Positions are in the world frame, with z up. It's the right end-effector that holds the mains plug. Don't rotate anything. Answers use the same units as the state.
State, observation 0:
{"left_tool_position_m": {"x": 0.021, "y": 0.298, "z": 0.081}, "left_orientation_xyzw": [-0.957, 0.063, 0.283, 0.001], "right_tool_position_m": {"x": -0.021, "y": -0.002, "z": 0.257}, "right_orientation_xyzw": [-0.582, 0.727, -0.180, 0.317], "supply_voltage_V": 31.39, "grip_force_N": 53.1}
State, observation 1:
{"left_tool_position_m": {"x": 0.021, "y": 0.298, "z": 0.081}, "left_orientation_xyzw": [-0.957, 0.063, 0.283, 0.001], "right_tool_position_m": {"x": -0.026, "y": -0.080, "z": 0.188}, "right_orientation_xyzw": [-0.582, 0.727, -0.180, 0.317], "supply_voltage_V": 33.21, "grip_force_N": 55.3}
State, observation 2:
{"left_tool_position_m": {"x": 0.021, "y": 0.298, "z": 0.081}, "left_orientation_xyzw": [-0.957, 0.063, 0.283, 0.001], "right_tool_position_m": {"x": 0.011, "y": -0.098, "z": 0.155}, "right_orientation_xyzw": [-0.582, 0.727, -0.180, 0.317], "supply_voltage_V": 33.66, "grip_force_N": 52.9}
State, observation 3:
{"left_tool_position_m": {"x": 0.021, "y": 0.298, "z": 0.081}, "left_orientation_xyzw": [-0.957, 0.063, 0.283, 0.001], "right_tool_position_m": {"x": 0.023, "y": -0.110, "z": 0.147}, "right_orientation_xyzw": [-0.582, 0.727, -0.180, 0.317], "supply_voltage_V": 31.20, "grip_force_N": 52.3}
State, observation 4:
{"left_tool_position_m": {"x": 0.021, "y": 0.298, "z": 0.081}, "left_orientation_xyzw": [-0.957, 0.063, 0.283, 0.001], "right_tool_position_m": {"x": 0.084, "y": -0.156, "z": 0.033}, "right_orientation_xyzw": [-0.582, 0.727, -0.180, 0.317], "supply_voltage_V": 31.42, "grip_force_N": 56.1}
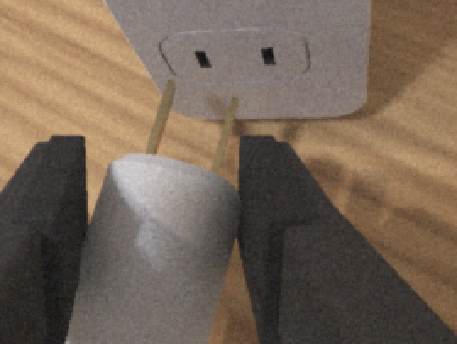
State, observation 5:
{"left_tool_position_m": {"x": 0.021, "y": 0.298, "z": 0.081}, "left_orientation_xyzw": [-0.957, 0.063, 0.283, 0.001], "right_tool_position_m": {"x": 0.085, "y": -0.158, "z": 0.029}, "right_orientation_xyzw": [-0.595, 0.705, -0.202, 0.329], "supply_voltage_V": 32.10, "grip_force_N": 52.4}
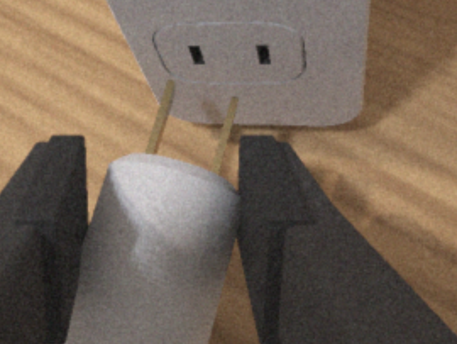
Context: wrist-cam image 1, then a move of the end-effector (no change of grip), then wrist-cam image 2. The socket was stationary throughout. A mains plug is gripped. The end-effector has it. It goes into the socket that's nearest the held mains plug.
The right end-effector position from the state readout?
{"x": 0.085, "y": -0.158, "z": 0.029}
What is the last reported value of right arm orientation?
[-0.595, 0.705, -0.202, 0.329]
